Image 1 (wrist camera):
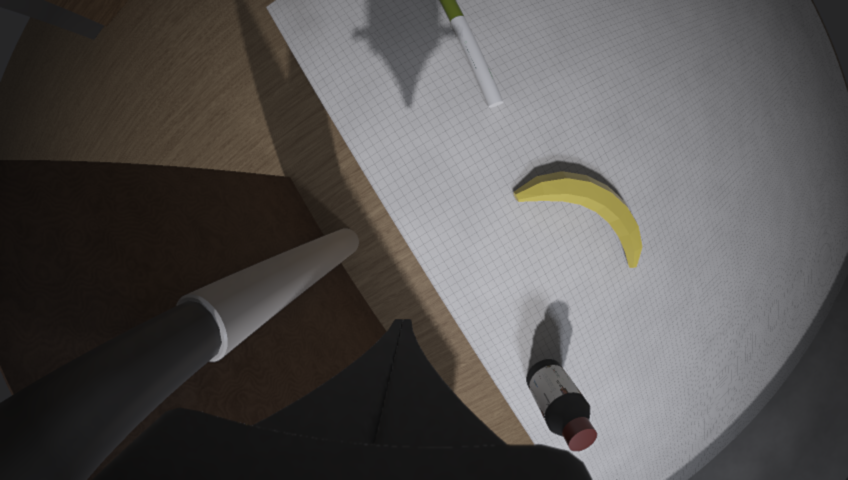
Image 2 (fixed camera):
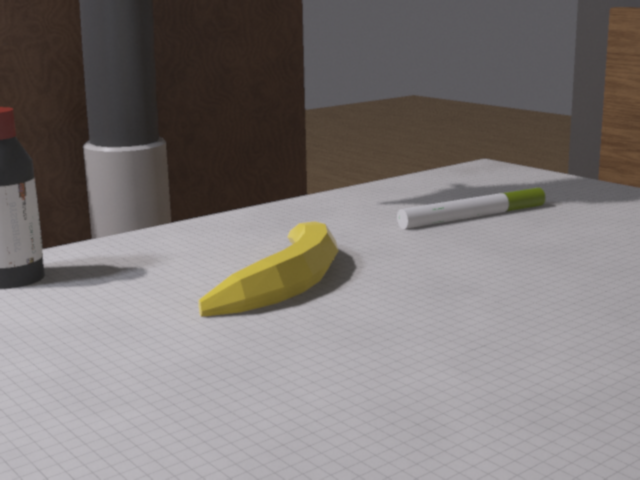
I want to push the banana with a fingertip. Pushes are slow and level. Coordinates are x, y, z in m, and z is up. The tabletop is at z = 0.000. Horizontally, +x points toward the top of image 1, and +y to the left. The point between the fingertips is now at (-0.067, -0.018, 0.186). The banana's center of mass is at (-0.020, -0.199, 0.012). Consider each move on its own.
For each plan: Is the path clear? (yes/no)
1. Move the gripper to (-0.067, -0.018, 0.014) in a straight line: yes
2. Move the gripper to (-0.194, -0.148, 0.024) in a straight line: no
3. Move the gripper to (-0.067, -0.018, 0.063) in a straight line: yes
